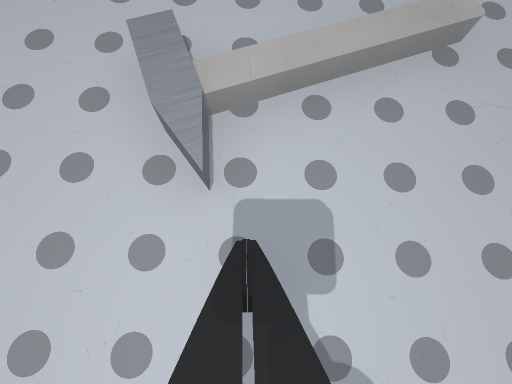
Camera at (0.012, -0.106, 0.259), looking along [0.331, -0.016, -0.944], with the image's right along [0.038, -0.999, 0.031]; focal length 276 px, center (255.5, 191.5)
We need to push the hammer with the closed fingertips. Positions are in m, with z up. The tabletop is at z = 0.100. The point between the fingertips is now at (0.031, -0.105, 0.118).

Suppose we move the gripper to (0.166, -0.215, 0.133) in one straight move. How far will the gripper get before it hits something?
All the way

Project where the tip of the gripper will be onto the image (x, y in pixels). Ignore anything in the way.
(435, 31)

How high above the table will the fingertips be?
0.033 m

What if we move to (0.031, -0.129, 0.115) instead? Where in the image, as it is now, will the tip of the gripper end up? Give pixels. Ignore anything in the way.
(293, 249)

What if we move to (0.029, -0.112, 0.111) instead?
(260, 254)
